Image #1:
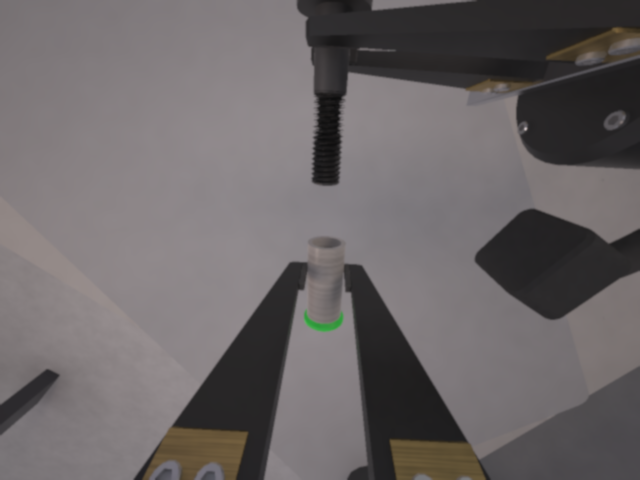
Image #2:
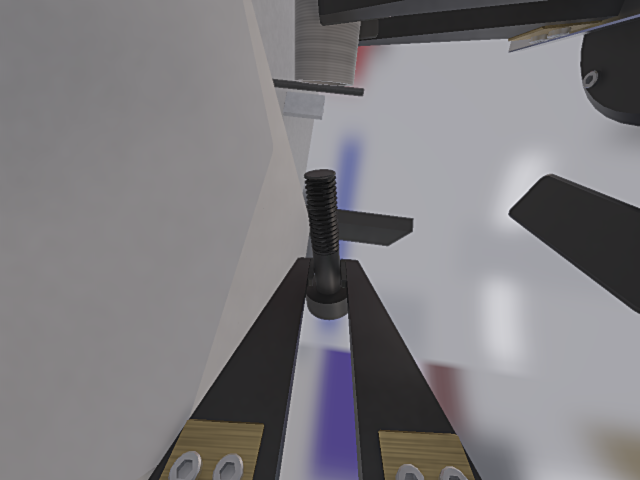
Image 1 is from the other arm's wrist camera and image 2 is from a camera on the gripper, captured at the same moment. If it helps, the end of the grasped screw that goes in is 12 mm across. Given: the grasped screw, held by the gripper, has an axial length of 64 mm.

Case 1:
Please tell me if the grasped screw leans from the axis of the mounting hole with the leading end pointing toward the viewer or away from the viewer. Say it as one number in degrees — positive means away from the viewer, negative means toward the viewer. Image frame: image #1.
8

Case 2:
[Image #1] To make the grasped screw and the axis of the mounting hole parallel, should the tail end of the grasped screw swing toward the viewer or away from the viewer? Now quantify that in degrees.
8° away

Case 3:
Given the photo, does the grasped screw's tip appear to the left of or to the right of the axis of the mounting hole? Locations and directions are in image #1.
Left

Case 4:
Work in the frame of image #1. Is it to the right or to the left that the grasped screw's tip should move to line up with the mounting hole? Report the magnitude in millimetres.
1.6 mm right

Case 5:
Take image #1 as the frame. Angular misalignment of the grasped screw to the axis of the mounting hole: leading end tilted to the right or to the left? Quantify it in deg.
1° left

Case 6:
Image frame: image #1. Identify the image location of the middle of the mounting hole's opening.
(326, 242)

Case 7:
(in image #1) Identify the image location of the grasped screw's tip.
(325, 182)

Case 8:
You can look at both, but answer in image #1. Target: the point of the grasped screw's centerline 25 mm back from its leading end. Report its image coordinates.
(328, 113)

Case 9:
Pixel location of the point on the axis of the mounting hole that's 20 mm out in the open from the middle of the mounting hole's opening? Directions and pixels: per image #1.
(328, 198)

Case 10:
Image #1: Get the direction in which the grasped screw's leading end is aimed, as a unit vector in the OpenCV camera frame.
[-0.05, 0.88, 0.47]

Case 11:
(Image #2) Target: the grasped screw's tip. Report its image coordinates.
(319, 172)

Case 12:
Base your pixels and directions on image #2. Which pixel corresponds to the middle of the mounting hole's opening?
(324, 83)

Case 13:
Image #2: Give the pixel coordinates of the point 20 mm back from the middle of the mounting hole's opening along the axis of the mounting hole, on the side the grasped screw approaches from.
(319, 154)

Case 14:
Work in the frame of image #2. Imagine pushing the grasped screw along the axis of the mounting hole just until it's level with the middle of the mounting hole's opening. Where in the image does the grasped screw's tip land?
(325, 83)

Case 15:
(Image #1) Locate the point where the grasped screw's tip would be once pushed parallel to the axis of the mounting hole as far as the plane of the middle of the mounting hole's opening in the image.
(323, 242)

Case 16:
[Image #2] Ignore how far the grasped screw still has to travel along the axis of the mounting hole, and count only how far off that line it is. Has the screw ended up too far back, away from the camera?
Yes

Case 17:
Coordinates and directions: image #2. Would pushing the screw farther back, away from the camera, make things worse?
Yes
